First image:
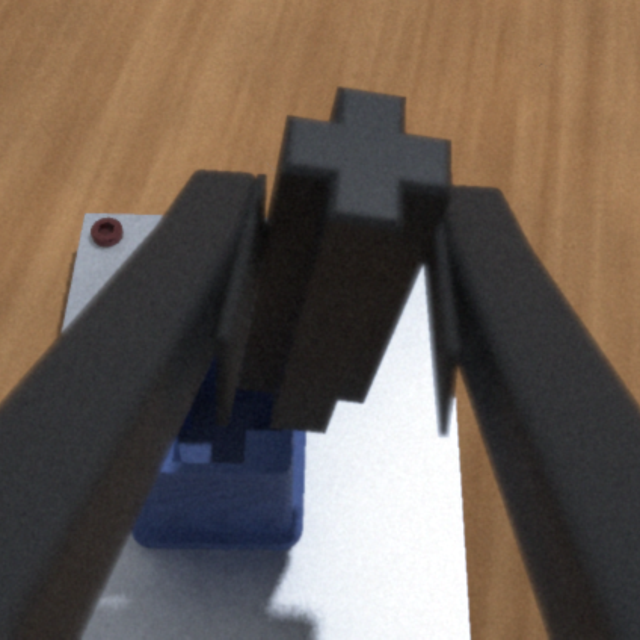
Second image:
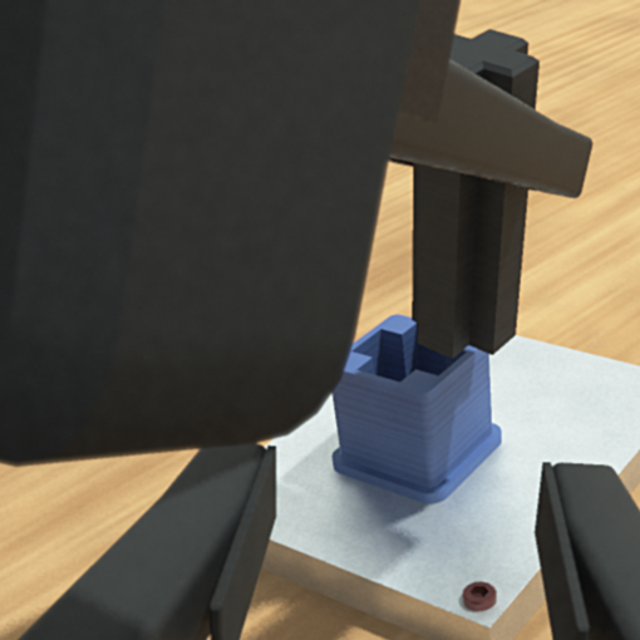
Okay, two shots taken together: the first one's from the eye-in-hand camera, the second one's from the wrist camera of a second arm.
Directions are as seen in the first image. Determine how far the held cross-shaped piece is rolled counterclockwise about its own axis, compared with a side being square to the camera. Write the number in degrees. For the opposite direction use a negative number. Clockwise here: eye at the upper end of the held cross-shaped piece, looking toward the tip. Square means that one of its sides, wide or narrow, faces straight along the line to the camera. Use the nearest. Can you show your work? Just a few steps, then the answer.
Across its tip, its midline runs from [244, 367] to [358, 381]
Square to the camera, that would run from [246, 357] to [357, 391]
So it's rolled about 11° counterclockwise
=> 11
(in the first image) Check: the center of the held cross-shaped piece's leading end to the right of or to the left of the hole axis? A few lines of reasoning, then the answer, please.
Tip at [302, 374], hole at [213, 398]
Gap along the axis ≈ 8.2 mm
Pushed straight in, it lands at [301, 399]
Its miss has a component of 87.6 px right
Scale that way ≈ 6.3 px/mm
Offset = 87.6 / 6.3 = 13.9 mm
=> right
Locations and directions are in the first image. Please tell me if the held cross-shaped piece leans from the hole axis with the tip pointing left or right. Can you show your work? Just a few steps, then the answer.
Tip at [302, 374]
50 mm back along its center line: [360, 183]
If it were straight, that would be at [304, 164]
The difference has a component of 54.0 px right
At about 8.46 px/mm, that's 54.0 / 8.46 = 6.4 mm
Its upper end leans asin(6.4 / 50) = 7° that way, so its tip points left
=> left
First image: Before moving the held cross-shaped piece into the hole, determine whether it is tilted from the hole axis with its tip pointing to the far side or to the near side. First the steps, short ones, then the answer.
Tip at [302, 374]
50 mm back along its center line: [360, 183]
If it were straight, that would be at [304, 164]
The difference has a component of 19.0 px to the near side
At about 6.57 px/mm, that's 19.0 / 6.57 = 2.9 mm
Its upper end leans asin(2.9 / 50) = 3° that way, so its tip points to the far side
=> far side
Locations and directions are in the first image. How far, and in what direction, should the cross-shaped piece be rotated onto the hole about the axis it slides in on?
2 degrees counterclockwise
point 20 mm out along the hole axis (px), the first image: [205, 331]
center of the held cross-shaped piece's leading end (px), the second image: [463, 331]
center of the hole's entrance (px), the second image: [408, 351]
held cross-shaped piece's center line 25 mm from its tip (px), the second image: [468, 218]
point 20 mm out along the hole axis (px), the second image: [400, 263]
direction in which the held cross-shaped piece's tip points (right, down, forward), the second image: [-0.02, 0.74, 0.68]
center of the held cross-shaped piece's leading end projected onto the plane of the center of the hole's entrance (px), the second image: [465, 366]
